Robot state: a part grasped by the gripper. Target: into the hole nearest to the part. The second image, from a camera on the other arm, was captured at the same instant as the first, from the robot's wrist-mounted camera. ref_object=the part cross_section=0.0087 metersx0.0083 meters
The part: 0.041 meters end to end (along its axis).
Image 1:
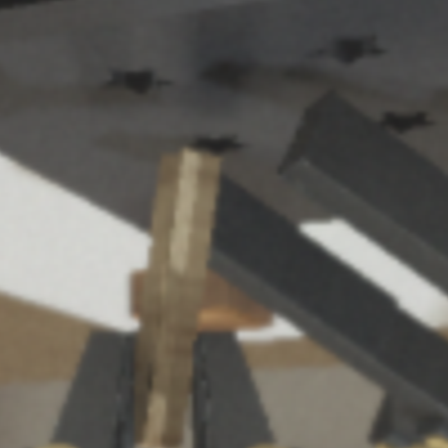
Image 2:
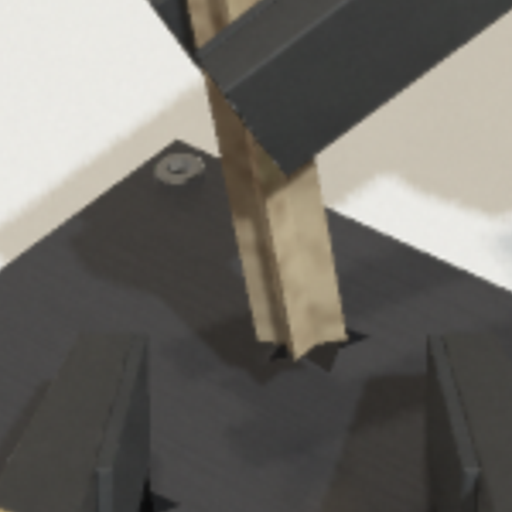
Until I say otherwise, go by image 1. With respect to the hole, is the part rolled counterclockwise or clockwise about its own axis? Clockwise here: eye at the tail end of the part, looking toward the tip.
clockwise
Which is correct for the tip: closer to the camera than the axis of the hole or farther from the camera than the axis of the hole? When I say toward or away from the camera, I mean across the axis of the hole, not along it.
farther
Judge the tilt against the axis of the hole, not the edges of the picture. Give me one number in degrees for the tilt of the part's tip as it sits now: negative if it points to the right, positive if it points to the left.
-7°
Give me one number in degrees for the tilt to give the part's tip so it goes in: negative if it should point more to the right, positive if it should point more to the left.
+7°
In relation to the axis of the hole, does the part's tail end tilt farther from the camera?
yes
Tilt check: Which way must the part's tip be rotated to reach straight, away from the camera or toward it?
The tip must be rotated 2° away from the camera.
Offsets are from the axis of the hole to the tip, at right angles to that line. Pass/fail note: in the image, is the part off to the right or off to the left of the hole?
Off to the right
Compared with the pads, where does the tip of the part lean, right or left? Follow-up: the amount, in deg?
right, 8°
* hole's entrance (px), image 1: [136, 80]
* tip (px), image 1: [194, 158]
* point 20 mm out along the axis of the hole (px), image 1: [133, 224]
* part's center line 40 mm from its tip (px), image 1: [155, 443]
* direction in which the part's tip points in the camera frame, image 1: [0.13, -0.99, 0.06]
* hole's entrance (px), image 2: [315, 337]
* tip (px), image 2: [304, 330]
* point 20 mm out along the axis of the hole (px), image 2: [303, 181]
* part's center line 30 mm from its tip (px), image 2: [252, 52]
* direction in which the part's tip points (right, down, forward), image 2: [0.14, 0.75, 0.65]
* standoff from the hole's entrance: 9 mm
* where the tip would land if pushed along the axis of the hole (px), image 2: [310, 400]
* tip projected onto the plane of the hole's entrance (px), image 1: [195, 94]
